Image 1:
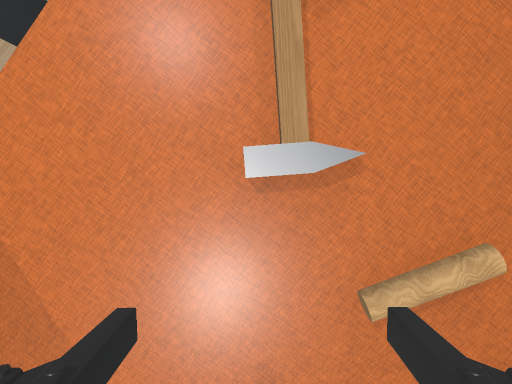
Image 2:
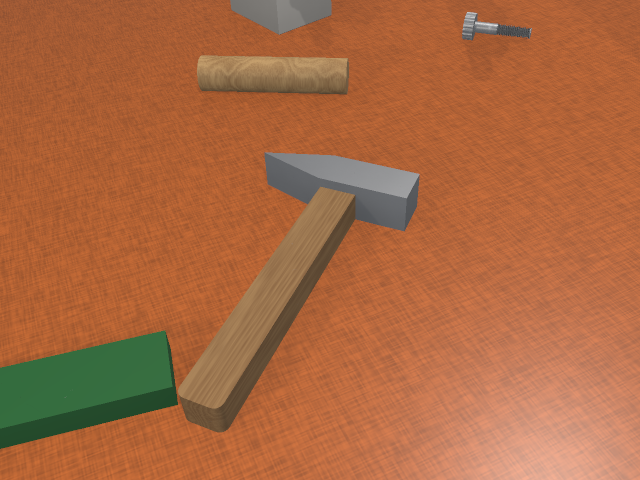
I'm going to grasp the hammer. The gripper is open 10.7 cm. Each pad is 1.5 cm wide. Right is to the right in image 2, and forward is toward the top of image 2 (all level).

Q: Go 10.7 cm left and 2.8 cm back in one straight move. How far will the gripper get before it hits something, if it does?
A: All the way
